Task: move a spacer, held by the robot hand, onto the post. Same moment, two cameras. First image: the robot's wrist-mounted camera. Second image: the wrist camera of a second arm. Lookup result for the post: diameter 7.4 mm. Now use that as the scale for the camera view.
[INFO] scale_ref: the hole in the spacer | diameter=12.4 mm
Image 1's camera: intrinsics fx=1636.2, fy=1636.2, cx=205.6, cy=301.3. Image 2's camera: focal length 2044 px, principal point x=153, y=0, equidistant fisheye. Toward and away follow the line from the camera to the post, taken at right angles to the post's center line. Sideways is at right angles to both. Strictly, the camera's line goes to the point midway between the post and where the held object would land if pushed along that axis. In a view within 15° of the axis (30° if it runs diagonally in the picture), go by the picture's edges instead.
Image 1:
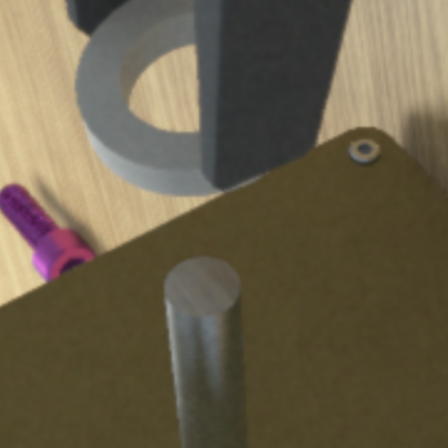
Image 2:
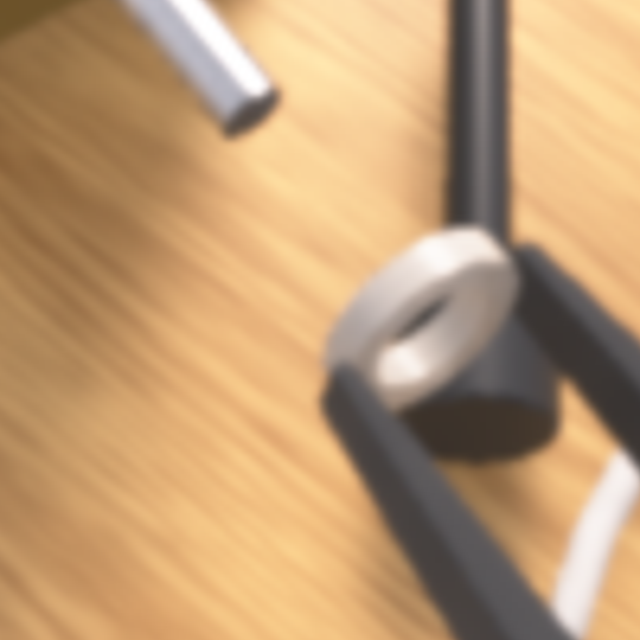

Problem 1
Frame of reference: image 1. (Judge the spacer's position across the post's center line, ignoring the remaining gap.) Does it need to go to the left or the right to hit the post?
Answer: left

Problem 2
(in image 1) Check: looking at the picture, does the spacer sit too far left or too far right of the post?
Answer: Too far right

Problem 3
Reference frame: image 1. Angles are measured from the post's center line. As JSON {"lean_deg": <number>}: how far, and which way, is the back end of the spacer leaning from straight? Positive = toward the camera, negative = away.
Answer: {"lean_deg": 6}

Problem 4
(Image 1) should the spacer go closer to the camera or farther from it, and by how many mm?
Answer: closer to the camera, 1 mm

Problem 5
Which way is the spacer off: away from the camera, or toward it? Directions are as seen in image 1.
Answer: away

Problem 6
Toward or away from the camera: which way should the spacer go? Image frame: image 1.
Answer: Toward the camera

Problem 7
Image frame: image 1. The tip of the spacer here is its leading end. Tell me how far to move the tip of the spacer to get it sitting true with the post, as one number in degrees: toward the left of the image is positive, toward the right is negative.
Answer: 6°

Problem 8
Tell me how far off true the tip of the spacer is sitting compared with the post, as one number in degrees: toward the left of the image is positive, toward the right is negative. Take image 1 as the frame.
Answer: -6°

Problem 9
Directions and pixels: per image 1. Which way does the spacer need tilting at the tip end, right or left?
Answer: Left
